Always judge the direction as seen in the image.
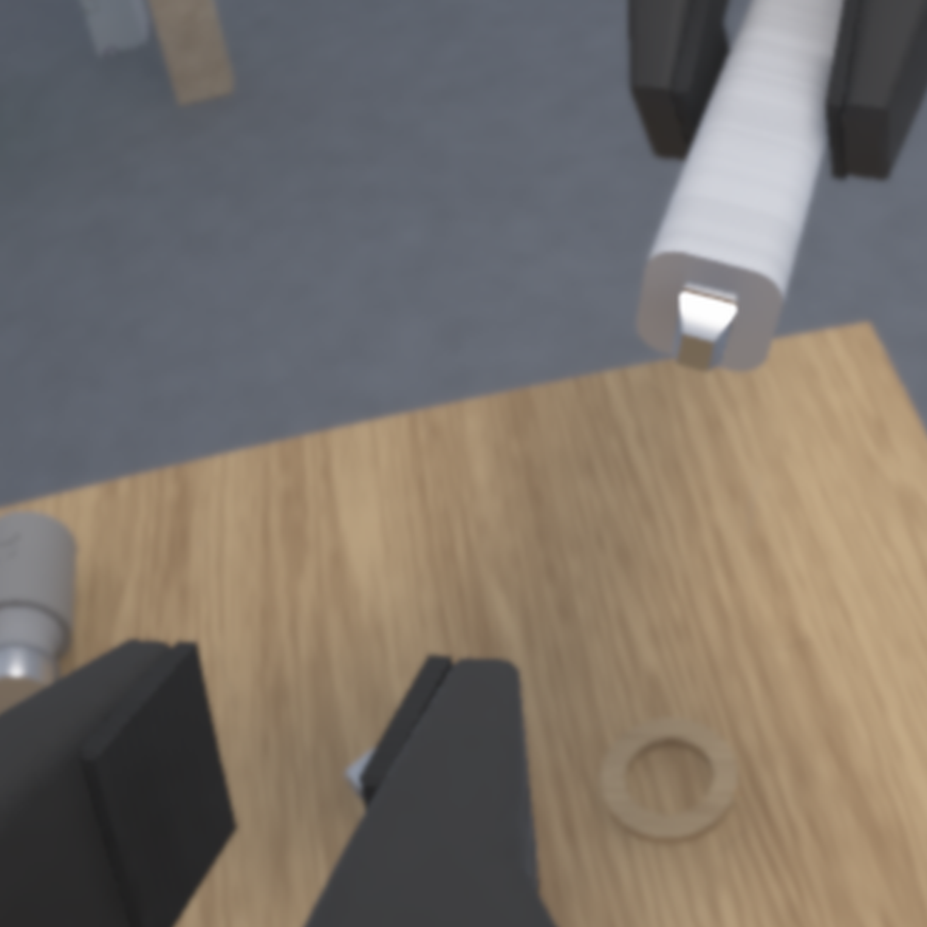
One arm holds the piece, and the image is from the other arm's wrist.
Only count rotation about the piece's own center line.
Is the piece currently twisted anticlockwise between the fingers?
No

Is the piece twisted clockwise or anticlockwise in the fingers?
Clockwise
